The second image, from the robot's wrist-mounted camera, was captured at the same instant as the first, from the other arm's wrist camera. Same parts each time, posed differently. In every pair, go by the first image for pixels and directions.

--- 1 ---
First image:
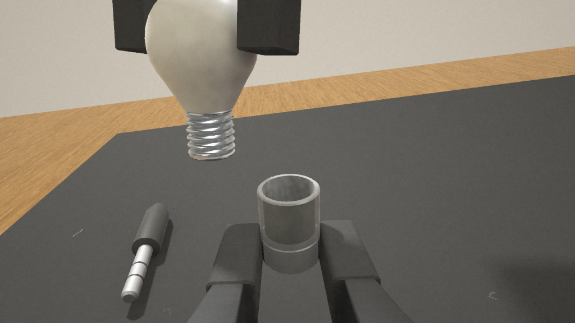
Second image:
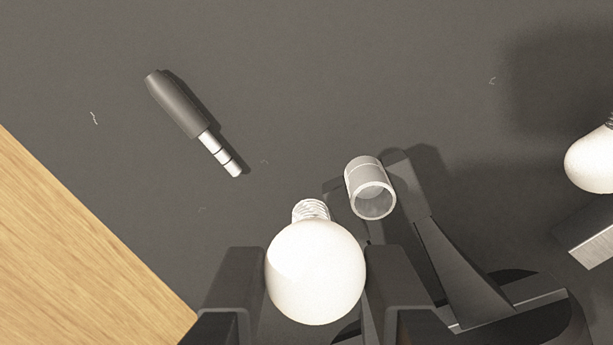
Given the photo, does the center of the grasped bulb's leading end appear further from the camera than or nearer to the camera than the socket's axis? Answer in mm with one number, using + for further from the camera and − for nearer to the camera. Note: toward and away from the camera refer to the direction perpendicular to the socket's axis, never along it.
+13.0
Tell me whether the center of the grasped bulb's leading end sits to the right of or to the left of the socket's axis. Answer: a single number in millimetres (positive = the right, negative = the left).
-20.9
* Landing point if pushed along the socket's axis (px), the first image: (215, 174)
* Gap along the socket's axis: 7.1 mm

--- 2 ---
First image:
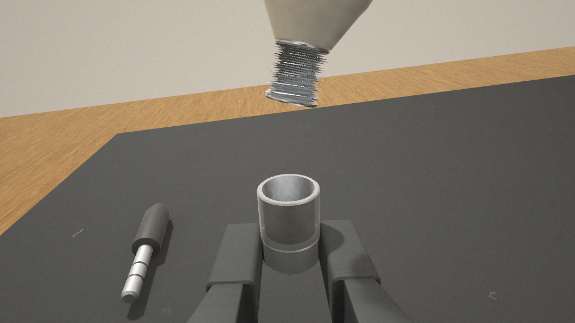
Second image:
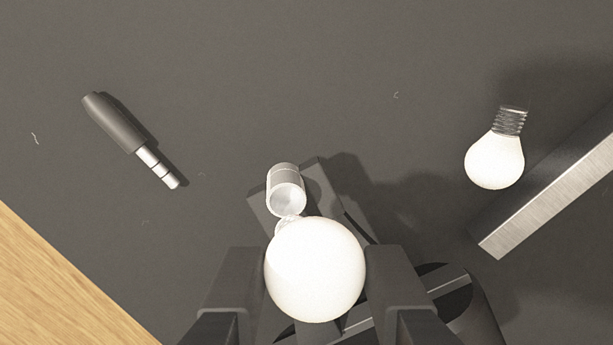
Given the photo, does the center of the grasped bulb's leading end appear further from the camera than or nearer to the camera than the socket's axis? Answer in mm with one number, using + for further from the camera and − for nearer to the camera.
+0.1
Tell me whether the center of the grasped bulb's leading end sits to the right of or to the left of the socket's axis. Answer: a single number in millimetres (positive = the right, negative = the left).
+1.5
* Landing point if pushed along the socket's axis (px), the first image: (293, 187)
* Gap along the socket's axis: 24.7 mm

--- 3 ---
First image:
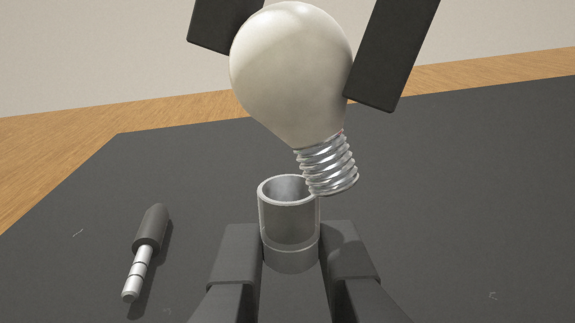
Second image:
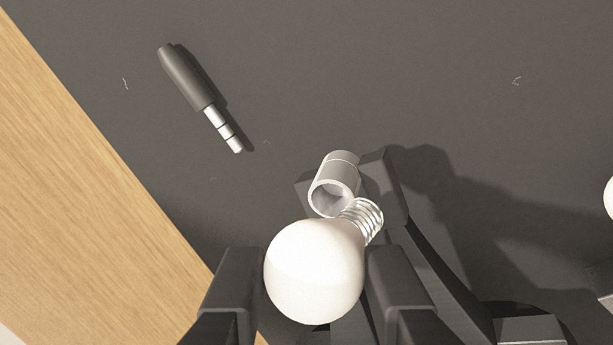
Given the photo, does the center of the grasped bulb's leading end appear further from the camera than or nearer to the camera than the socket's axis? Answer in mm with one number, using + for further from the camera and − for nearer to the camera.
-5.3
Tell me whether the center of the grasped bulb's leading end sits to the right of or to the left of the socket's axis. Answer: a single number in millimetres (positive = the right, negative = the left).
+12.6
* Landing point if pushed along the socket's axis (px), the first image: (334, 197)
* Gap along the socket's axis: 3.8 mm

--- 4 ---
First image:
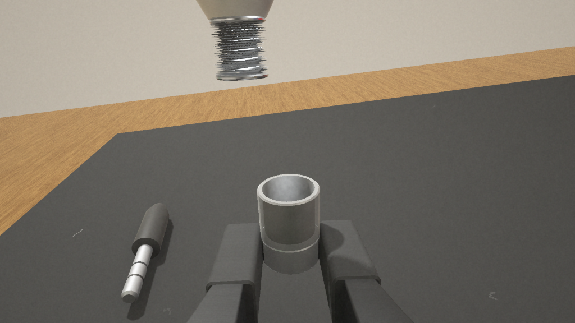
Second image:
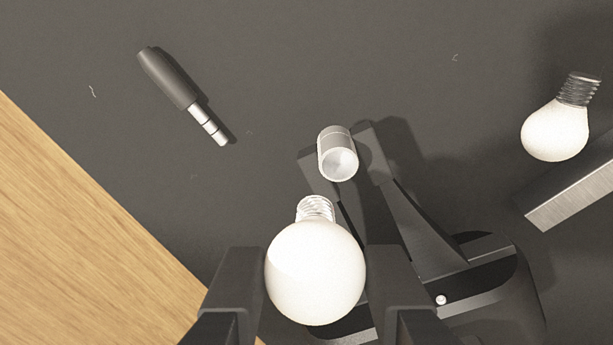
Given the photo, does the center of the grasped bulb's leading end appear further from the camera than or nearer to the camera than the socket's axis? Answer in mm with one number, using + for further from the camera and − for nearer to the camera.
+4.3
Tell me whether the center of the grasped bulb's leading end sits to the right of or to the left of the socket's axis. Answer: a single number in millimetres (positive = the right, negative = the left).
-10.2
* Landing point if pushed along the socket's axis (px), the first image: (252, 183)
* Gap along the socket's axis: 30.4 mm
